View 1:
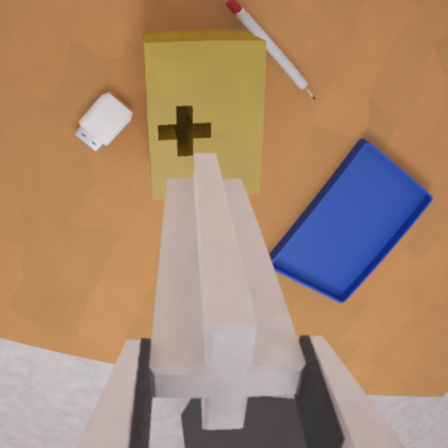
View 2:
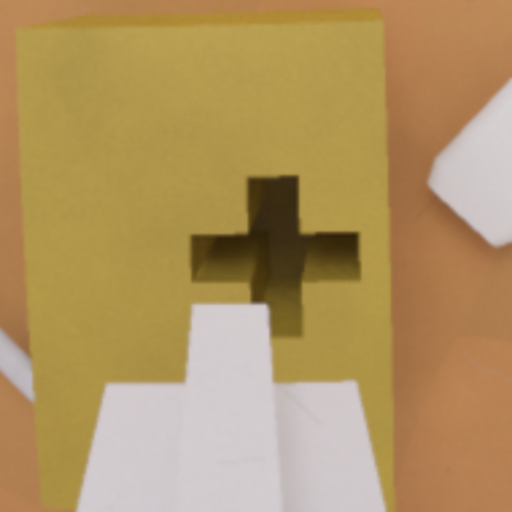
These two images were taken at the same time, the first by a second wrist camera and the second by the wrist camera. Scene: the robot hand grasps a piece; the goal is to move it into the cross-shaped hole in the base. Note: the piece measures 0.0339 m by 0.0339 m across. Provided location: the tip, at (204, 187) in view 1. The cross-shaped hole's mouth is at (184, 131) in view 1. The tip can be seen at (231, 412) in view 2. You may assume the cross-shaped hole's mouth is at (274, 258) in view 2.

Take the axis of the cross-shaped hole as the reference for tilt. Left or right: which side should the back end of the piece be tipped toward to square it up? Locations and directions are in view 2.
Left

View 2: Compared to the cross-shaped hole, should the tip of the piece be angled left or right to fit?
Right.

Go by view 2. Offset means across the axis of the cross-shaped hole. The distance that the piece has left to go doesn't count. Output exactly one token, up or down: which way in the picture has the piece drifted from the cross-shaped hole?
down

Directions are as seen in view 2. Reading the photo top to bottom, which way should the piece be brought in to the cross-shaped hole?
Toward the top

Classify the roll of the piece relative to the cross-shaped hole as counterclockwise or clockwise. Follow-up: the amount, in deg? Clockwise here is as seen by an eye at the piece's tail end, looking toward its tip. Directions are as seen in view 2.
2° clockwise

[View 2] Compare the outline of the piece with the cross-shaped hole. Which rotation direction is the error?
Clockwise

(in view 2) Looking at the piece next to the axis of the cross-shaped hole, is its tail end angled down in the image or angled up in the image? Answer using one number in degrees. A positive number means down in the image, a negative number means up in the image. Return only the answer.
+5

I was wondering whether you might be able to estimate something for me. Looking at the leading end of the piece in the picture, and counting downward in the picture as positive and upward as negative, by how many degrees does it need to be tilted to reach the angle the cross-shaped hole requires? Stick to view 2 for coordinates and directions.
+5°
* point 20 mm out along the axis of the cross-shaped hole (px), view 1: (188, 142)
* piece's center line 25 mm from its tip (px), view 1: (206, 209)
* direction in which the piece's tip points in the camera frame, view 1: [0.00, -0.40, 0.92]
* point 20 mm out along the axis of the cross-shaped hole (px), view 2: (267, 282)
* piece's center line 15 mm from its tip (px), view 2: (231, 461)
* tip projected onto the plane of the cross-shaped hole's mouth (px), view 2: (275, 267)
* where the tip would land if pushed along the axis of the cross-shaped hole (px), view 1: (184, 128)

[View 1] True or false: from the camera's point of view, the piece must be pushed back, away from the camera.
True

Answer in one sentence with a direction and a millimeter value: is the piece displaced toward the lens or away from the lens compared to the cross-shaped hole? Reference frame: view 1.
It is displaced 2 mm toward the lens.
